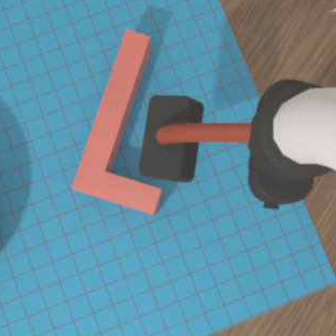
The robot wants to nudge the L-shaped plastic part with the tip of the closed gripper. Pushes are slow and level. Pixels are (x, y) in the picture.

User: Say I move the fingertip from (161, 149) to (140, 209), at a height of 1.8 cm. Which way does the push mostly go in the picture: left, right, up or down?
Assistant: down

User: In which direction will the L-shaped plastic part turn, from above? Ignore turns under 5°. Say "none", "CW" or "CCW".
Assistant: CW
